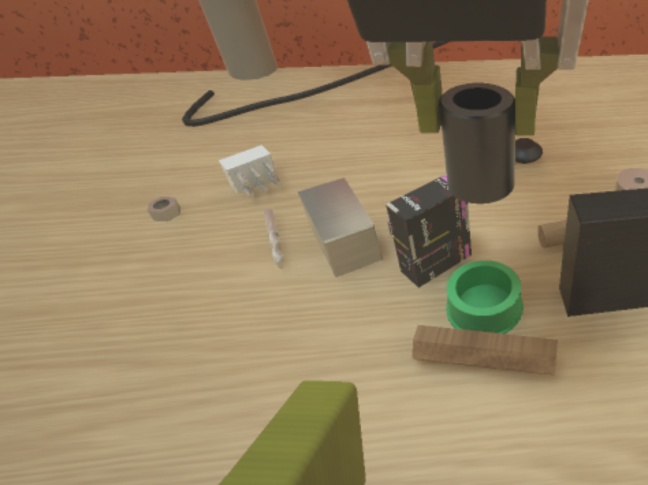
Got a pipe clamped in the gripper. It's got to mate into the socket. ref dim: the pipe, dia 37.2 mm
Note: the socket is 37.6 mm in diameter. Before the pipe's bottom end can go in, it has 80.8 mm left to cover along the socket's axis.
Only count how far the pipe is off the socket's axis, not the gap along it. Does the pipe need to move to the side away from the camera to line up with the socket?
No
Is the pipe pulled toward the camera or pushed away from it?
pushed
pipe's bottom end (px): (481, 183)
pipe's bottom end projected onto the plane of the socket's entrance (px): (485, 281)
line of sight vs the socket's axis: 42 deg
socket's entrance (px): (483, 286)
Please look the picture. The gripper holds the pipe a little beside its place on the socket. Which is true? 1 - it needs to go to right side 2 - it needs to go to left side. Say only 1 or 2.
2
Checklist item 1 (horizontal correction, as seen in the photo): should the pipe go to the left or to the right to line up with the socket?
Left
